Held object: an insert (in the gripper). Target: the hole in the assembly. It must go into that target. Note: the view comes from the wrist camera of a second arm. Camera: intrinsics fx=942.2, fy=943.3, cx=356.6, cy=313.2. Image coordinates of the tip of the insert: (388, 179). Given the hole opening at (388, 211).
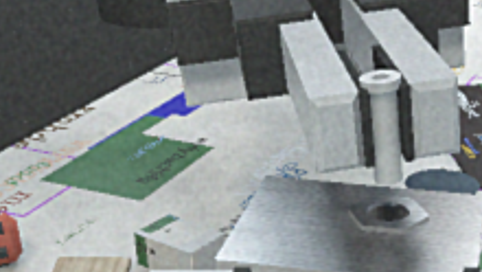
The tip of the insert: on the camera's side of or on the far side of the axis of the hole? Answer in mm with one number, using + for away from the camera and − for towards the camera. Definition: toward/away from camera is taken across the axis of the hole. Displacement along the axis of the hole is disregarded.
0.1
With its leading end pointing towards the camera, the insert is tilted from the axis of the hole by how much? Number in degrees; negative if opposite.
0
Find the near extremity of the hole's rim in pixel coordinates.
(387, 219)
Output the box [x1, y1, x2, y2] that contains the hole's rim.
[369, 203, 407, 219]
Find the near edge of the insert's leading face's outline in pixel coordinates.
(388, 185)
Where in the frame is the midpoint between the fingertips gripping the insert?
(388, 128)
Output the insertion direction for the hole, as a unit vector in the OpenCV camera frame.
[-0.03, 0.85, 0.53]
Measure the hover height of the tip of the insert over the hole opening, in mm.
7.7
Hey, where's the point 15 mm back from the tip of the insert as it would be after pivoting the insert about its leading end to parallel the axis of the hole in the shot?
(391, 114)
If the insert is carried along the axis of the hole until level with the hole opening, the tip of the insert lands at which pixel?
(387, 211)
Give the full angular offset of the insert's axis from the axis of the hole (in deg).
7
